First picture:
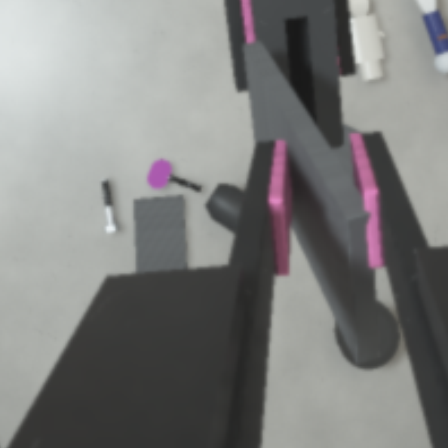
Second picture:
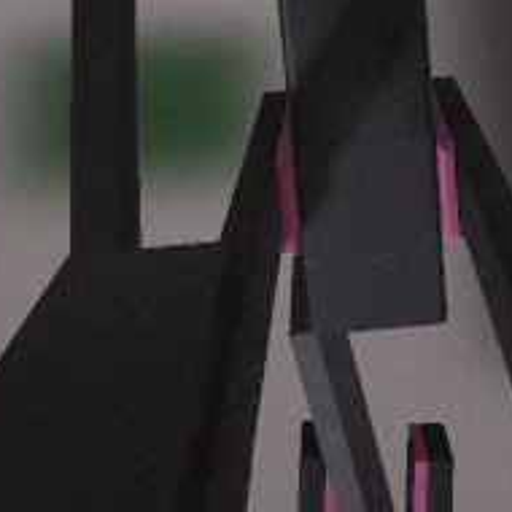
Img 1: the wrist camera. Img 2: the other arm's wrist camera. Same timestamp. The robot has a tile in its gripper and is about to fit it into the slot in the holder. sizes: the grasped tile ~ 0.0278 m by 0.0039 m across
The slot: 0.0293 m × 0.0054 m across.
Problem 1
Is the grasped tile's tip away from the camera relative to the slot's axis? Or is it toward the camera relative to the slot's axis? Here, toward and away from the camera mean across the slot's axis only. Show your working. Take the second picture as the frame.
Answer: The second picture: tip at [303, 269], slot at [372, 235]
The first picture: tip at [257, 97], slot at [301, 75]
Let g be the gap along the axis, d the offset away from the second picture's camera, and s the offset to the right in the second picture
s ≈ -10.9 mm
In the second picture it looks 4.1 mm out along the axis: 0.84 g - 0.55 d - 0.02 s = 4.1
In the first picture it looks 1.3 mm out along the axis: 0.46 g + 0.85 d + 0.24 s = 1.3
Solving: g = 5.6 mm, d = 1.6 mm
So: Away
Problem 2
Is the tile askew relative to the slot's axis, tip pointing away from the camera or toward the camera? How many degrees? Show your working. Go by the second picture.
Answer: Tip at [303, 269]
30 mm back along its center line: [346, 426]
If it were straight, that would be at [320, 432]
The difference has a component of 1.2 px away from the camera
At about 4.85 px/mm, that's 1.2 / 4.85 = 0.2 mm
Its rear end leans asin(0.2 / 30) = 0° that way
So: 0°
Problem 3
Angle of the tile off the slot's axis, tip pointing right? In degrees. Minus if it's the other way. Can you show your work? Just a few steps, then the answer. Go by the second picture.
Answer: Tip at [303, 269]
30 mm back along its center line: [346, 426]
If it were straight, that would be at [320, 432]
The difference has a component of 26.2 px right
At about 6.17 px/mm, that's 26.2 / 6.17 = 4.2 mm
Its rear end leans asin(4.2 / 30) = 8° that way, so its tip points left
So: -8
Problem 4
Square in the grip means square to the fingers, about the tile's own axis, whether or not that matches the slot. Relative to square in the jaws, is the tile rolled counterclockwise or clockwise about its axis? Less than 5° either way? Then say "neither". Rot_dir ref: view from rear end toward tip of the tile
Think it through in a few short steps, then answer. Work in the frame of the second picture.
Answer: Across its tip, its midline runs from [291, 272] to [316, 267]
Square in the fingers, that would run from [291, 272] to [316, 267]
So it's rolled about 0°
So: neither
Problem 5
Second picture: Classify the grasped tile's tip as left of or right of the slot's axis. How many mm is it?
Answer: 10.9 mm left
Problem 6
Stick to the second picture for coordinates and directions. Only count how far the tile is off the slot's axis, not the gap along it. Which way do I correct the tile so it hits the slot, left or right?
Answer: right
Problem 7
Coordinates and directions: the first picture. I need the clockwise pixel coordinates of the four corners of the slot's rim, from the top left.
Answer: [284, 19], [307, 15], [317, 128], [295, 131]
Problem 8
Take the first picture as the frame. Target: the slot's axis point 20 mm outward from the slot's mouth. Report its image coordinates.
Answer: [316, 116]
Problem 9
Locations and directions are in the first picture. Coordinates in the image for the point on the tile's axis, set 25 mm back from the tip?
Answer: [289, 154]
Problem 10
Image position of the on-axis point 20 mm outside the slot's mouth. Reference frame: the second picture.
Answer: [381, 348]
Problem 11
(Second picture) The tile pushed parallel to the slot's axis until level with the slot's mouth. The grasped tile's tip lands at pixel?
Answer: [300, 237]
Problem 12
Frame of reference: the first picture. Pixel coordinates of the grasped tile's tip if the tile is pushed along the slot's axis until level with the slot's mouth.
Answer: [255, 86]
